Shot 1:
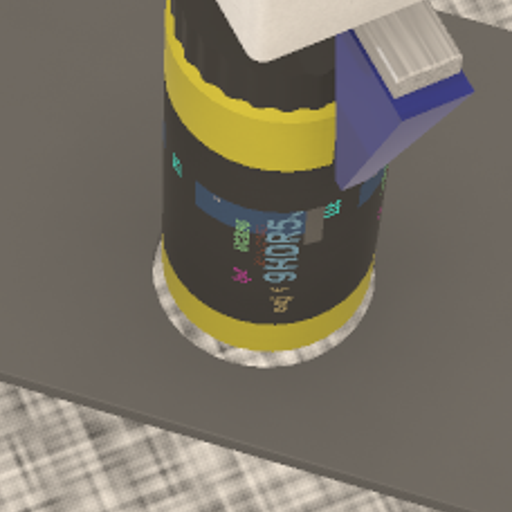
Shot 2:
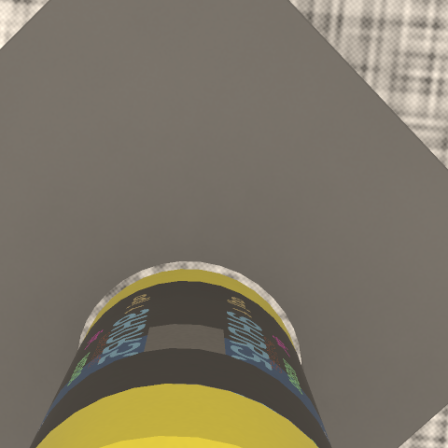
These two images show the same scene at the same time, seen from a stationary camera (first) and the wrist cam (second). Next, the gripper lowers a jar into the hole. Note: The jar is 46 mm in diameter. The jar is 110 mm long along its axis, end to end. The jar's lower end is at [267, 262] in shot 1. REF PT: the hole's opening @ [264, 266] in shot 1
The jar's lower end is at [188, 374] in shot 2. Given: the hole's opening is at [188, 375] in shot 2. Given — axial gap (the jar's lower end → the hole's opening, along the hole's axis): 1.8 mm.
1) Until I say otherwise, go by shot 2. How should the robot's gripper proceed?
It's lined up and straight, so guide it straight in.
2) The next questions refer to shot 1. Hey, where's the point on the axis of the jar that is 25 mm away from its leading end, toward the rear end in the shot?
[271, 205]
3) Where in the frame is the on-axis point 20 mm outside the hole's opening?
[267, 222]
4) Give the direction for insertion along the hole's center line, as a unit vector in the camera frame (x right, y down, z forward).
[-0.05, 0.44, 0.90]
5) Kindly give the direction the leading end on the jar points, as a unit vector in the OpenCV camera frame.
[-0.05, 0.44, 0.90]
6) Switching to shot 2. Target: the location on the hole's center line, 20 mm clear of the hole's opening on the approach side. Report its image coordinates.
[186, 406]
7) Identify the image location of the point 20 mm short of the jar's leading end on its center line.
[186, 406]
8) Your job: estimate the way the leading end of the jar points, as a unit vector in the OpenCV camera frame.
[0.04, -0.09, 0.99]
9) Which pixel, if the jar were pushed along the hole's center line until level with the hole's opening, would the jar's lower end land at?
[188, 372]
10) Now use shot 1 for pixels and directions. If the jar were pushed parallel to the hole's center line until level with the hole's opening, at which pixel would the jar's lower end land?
[266, 265]
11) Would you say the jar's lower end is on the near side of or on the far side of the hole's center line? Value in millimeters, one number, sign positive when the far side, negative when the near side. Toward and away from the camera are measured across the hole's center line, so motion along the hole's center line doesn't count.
0.3
